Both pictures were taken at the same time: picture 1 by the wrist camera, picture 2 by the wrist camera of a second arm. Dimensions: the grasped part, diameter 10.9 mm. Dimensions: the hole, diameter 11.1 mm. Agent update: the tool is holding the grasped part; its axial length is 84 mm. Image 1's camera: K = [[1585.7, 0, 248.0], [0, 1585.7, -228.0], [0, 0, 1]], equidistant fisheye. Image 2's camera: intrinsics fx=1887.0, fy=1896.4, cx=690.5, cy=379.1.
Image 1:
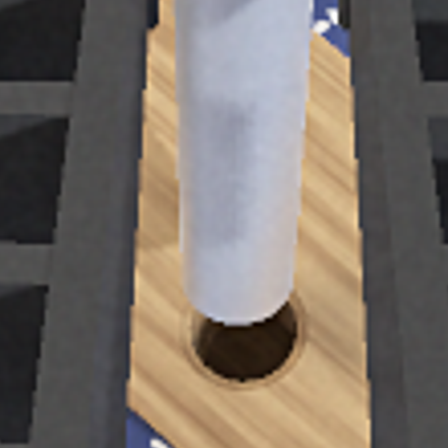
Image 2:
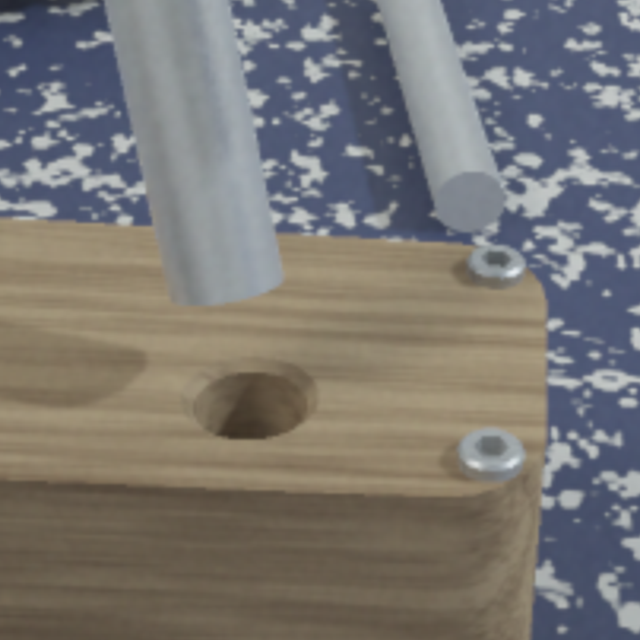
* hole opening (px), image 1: (243, 328)
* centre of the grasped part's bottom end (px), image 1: (237, 276)
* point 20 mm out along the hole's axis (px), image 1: (231, 291)
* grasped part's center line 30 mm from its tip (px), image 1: (241, 79)
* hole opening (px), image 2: (250, 397)
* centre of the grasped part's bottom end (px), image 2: (226, 288)
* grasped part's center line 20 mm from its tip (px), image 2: (183, 81)
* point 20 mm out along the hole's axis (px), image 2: (243, 225)
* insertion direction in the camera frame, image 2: [-0.11, 0.79, 0.60]
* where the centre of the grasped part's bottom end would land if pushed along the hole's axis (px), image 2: (231, 381)
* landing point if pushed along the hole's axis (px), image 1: (243, 298)
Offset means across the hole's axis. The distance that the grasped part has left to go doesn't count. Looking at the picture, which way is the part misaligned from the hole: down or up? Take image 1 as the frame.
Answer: Up
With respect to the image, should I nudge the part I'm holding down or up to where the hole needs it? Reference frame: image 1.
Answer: down
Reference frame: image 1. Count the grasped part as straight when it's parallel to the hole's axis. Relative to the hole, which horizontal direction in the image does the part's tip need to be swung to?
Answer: Right
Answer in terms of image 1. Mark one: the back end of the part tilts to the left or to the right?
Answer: right
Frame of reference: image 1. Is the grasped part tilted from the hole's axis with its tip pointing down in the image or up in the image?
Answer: down
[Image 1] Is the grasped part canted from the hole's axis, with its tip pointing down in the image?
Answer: yes
